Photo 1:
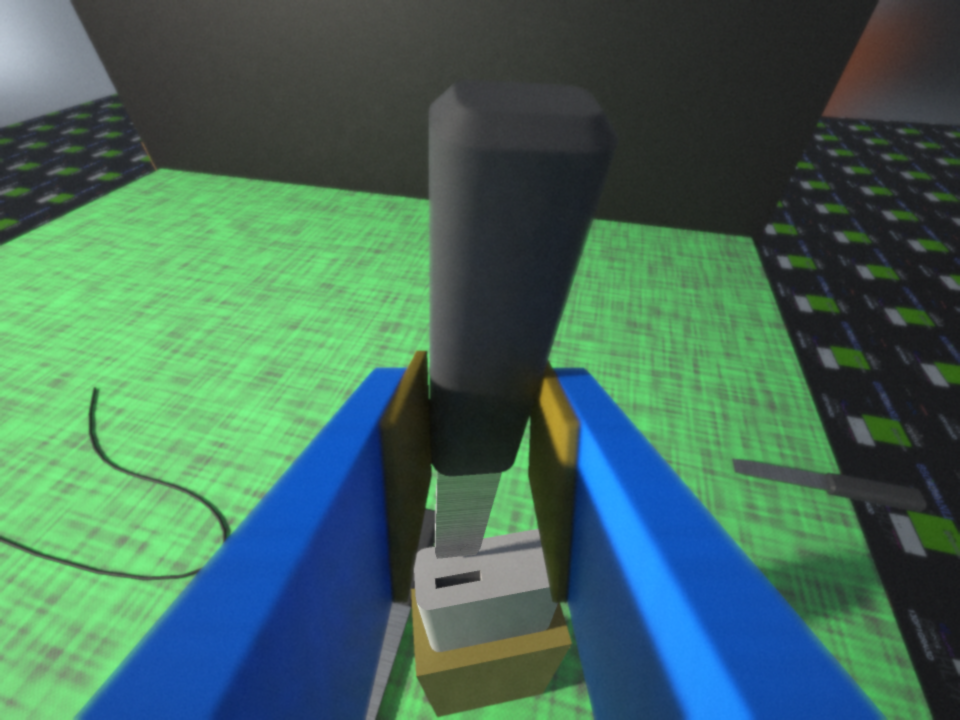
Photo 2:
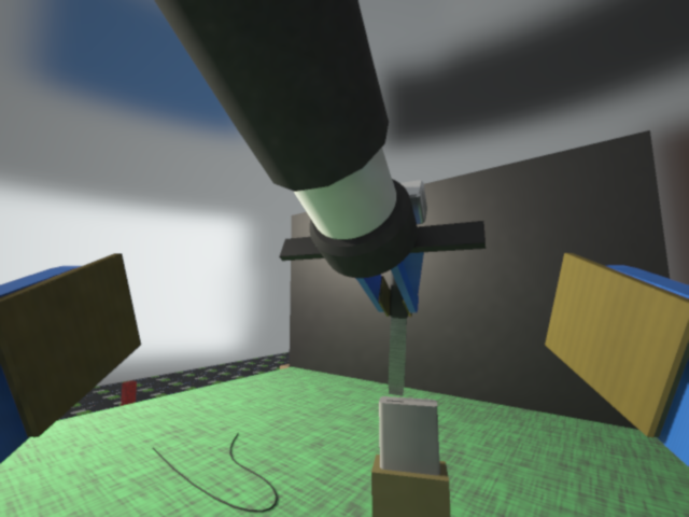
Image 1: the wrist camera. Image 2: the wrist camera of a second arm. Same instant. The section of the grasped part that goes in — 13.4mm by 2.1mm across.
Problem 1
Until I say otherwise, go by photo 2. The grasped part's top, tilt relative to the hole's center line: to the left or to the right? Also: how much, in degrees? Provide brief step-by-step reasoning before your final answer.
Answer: Tip at (395, 394)
50 mm back along its center line: (398, 335)
If it were straight, that would be at (394, 334)
The difference has a component of 3.7 px to the right
At about 1.18 px/mm, that's 3.7 / 1.18 = 3.1 mm
Its top leans asin(3.1 / 50) = 4° that way, so its tip points to the left
Answer: Right, 4°
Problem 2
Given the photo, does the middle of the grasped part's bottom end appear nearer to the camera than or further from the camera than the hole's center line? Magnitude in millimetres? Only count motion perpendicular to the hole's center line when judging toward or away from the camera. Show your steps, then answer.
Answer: Photo 2: tip at (395, 394), hole at (395, 401)
Photo 1: tip at (456, 555), hole at (458, 579)
Let g be the gap along the axis, d the offset away from photo 2's camera, and s the offset to the right in photo 2
s ≈ 0.7 mm
In photo 2 it looks 5.0 mm out along the axis: 0.96 g + 0.29 d = 5.0
In photo 1 it looks 6.7 mm out along the axis: 0.32 g + 0.94 d + 0.1 s = 6.7
Solving: g = 3.4 mm, d = 5.9 mm
Answer: Further, 5.9 mm
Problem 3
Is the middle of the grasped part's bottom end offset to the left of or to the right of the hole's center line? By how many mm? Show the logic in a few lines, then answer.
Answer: Tip at (395, 394), hole at (395, 401)
Gap along the axis ≈ 3.4 mm
Pushed straight in, it lands at (395, 398)
Its miss has a component of 0.9 px to the right
Scale that way ≈ 1.21 px/mm
Offset = 0.9 / 1.21 = 0.7 mm
Answer: Right, 0.7 mm
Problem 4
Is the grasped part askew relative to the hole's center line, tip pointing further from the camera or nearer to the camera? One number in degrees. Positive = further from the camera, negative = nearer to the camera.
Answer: 6
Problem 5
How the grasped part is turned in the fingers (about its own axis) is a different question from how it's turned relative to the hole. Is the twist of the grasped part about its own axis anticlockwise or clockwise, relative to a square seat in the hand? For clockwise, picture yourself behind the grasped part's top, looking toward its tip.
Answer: Anticlockwise
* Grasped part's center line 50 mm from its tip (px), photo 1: (466, 486)
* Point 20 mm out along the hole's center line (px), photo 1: (455, 552)
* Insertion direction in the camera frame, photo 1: [0.00, 0.72, 0.70]
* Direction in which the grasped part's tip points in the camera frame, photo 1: [-0.09, 0.64, 0.76]
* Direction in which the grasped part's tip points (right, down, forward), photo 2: [-0.04, 1.00, 0.00]
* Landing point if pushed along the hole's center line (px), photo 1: (456, 559)
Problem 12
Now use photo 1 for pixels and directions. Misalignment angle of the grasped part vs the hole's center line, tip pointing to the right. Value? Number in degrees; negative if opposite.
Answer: -4
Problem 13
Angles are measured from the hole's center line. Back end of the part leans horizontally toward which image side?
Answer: Right
